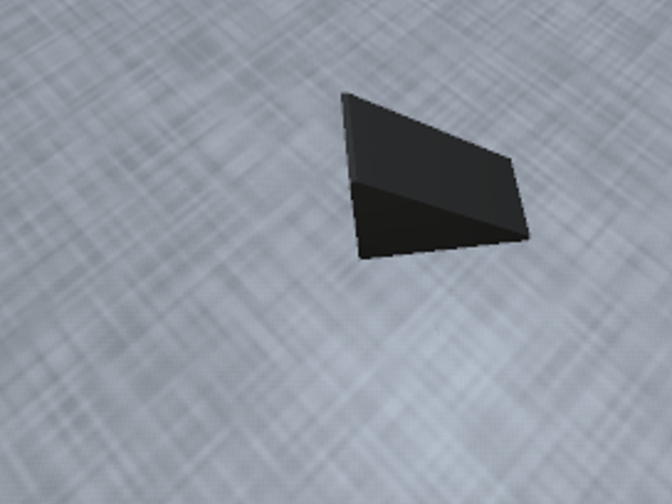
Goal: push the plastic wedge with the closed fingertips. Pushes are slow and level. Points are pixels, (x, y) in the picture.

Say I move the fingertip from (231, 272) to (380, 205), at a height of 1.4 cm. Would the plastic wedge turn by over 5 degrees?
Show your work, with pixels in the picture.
In the picture, it goes mostly right.
The center of mass is at (414, 187). Projected to the push's height, it's at (414, 192).
The push's line passes through the center of mass.
Pushing right, through the center of mass, slides it with almost no turn.
Answer: No
